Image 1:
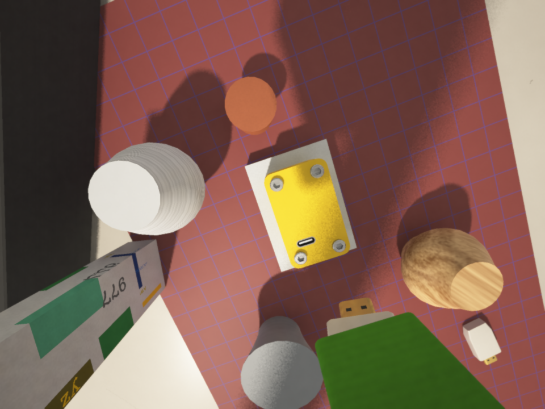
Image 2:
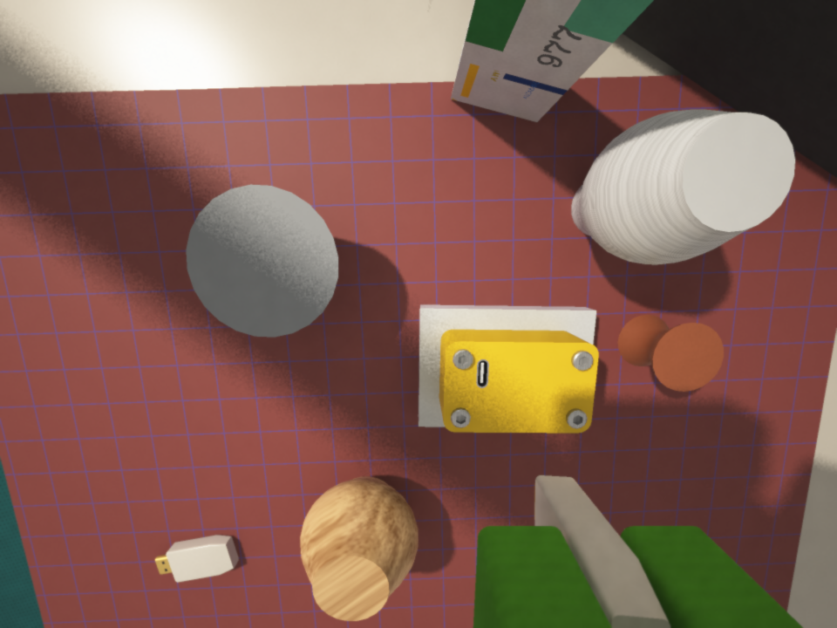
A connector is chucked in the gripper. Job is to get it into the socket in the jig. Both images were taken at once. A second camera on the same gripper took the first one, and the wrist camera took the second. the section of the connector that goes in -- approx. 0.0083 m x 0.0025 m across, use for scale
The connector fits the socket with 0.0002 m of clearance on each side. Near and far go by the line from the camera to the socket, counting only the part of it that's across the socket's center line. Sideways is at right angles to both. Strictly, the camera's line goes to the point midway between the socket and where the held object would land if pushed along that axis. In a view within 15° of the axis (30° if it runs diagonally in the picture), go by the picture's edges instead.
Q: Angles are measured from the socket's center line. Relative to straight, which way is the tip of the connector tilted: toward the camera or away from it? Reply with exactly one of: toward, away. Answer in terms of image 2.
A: away
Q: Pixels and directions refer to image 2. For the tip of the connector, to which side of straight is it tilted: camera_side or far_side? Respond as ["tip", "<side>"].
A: ["tip", "far_side"]
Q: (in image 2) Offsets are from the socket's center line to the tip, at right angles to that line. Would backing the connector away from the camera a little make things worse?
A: Yes
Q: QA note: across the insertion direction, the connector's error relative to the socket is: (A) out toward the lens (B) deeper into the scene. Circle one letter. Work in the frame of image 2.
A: B
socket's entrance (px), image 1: (306, 242)
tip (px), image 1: (354, 302)
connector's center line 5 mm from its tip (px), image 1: (358, 317)
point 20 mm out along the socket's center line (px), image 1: (314, 258)
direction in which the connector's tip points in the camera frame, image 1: [0.14, -0.33, 0.93]
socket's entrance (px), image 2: (482, 373)
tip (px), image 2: (541, 501)
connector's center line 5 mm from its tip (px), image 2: (549, 516)
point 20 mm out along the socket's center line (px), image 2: (497, 399)
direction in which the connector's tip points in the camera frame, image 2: [0.09, 0.03, 1.00]
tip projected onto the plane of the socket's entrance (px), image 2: (482, 387)
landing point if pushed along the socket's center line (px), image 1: (314, 238)
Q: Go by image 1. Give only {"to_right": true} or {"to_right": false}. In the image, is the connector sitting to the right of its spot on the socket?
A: {"to_right": true}
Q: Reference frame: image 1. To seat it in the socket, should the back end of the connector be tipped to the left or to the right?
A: right
